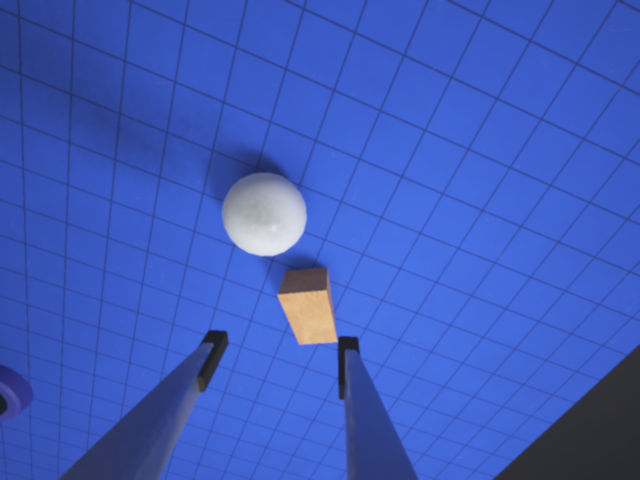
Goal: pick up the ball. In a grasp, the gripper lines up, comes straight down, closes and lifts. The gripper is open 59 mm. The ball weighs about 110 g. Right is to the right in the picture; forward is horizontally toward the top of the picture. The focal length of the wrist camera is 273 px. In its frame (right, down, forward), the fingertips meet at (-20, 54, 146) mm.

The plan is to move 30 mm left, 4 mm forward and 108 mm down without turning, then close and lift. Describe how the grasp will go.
A finger catches its edge, and pushes it aside.

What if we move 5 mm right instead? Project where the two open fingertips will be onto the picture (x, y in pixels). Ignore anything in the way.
(237, 337) and (347, 342)

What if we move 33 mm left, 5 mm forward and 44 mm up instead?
(104, 403) and (254, 412)

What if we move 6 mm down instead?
(232, 330) and (337, 335)

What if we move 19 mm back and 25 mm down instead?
(245, 334) and (336, 338)
